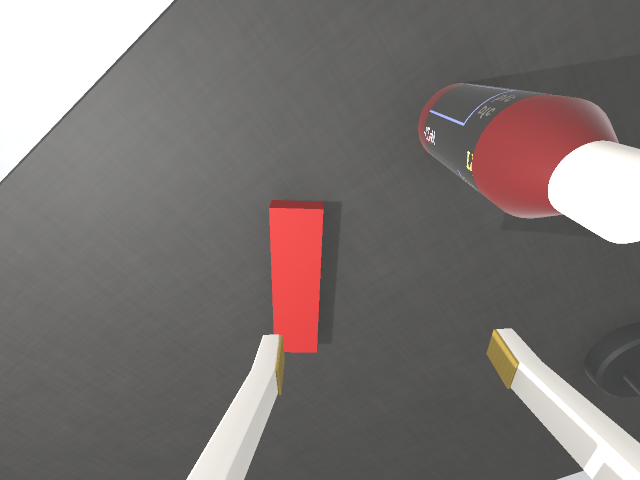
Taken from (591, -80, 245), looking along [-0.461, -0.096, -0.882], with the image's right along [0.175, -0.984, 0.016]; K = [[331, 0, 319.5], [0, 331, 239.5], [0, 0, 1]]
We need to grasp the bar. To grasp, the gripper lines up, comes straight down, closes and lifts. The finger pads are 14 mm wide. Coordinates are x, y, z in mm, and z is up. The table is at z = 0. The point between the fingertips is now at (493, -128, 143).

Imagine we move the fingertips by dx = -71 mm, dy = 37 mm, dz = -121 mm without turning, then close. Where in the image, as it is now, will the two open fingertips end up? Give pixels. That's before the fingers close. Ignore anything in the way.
(240, 293) and (345, 291)

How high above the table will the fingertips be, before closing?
22 mm

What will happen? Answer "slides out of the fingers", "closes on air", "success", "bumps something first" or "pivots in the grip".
closes on air

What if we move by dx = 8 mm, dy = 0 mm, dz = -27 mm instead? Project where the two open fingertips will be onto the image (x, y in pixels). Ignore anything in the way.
(290, 291) and (470, 286)

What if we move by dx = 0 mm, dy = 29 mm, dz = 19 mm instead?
(199, 376) and (439, 370)

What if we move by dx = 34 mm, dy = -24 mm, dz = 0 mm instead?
(356, 289) and (584, 284)

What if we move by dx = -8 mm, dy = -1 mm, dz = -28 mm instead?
(289, 315) and (459, 311)
